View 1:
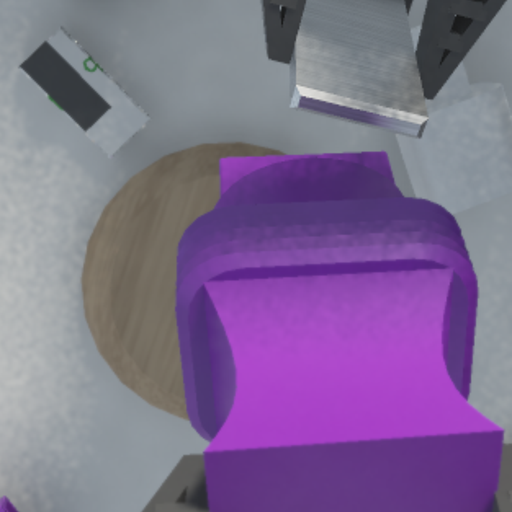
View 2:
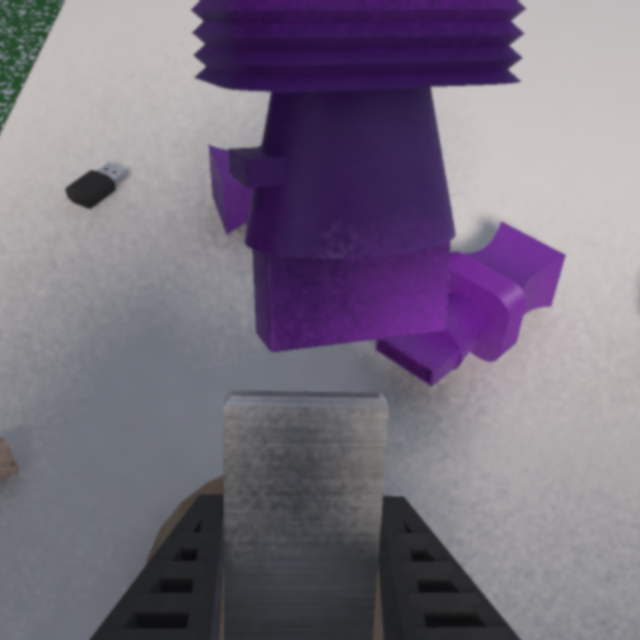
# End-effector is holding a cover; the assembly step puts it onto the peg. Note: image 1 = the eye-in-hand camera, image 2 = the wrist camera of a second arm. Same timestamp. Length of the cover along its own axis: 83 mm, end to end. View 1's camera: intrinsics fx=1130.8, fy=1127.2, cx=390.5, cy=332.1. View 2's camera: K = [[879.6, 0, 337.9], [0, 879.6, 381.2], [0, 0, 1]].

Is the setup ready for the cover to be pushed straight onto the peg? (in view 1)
No. Swing the cover's back end 3 deg left, pivoting on its leading end. Roll it 16 deg clockwise, as seen from its back end. Shift the cover 0.0103 m right and 0.0080 m closer to the camera. Then push it straight on.
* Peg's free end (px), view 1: (359, 115)
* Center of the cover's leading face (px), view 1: (304, 177)
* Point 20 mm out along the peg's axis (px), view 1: (366, 175)
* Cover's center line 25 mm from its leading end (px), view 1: (315, 256)
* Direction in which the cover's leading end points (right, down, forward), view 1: [-0.13, -0.60, 0.79]
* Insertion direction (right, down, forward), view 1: [-0.07, -0.63, 0.78]
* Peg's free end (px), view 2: (306, 394)
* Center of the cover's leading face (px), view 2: (351, 332)
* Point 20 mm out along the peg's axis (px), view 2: (310, 260)
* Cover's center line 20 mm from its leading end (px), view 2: (351, 205)
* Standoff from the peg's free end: 0.0063 m
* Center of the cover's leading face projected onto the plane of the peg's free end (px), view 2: (349, 370)
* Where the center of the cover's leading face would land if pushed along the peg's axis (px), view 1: (304, 159)

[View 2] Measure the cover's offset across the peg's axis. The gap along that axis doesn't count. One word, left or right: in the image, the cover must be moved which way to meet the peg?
left

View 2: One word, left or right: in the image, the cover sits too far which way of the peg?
right

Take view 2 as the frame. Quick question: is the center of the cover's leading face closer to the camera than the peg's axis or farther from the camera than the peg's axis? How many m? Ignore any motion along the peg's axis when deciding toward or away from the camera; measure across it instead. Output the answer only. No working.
0.0114 m farther

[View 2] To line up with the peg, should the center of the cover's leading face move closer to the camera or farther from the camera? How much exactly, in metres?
0.0114 m closer
